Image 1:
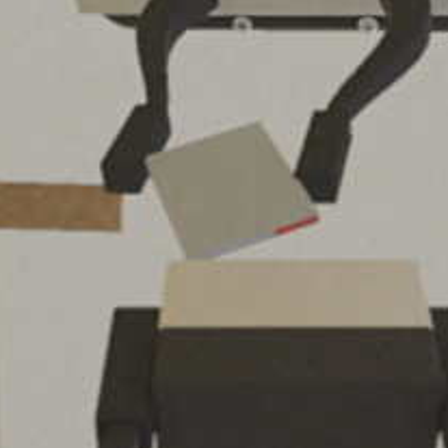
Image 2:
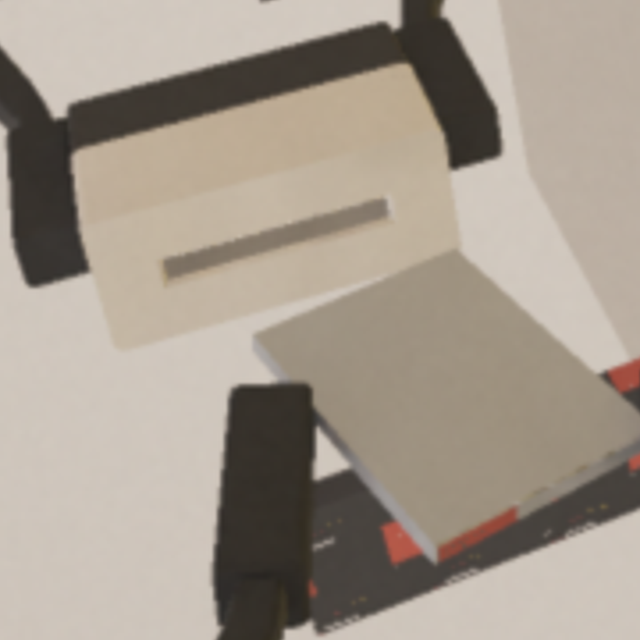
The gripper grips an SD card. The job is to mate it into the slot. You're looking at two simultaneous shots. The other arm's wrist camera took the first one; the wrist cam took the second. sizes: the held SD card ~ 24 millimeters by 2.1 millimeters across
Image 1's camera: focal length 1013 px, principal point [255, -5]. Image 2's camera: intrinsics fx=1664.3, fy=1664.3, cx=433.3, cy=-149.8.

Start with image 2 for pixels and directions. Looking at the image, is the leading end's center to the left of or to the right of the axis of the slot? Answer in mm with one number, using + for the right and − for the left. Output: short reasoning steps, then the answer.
Leading end at [356, 296], slot at [278, 240]
Gap along the axis ≈ 13.6 mm
Pushed straight in, it lands at [329, 216]
Its miss has a component of 55.5 px to the right
Scale that way ≈ 9.37 px/mm
Offset = 55.5 / 9.37 = 5.9 mm
So: 5.9

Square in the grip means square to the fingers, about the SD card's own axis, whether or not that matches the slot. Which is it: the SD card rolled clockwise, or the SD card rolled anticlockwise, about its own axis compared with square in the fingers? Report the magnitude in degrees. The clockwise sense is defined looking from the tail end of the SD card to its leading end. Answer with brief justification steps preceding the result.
Across its leading end, its midline runs from [251, 341] to [454, 254]
Square in the fingers, that would run from [251, 344] to [454, 252]
So it's rolled about 1° clockwise
So: 1 degree clockwise

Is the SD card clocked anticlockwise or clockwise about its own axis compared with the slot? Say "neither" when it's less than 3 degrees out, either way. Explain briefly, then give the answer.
Across its leading end, its midline runs from [251, 341] to [454, 254]
Matched to the slot, that would run from [253, 355] to [453, 241]
So it's rolled about 8° clockwise
So: clockwise

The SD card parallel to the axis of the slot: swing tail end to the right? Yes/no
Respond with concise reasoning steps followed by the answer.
Leading end at [356, 296]
30 mm back along its center line: [536, 480]
If it were straight, that would be at [434, 522]
The difference has a component of 112.4 px to the right
At about 11.67 px/mm, that's 112.4 / 11.67 = 9.6 mm
Its tail end leans asin(9.6 / 30) = 19° that way, so its leading end points to the left
So: no
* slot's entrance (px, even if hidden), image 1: [292, 303]
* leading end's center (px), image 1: [255, 240]
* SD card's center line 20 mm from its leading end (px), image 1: [220, 175]
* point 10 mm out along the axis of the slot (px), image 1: [290, 260]
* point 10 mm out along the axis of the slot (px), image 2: [296, 300]
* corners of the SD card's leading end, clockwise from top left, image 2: [250, 333], [454, 246], [454, 263], [251, 350]
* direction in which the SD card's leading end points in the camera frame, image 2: [-0.56, -0.33, 0.76]
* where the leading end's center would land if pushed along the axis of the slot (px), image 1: [255, 296]
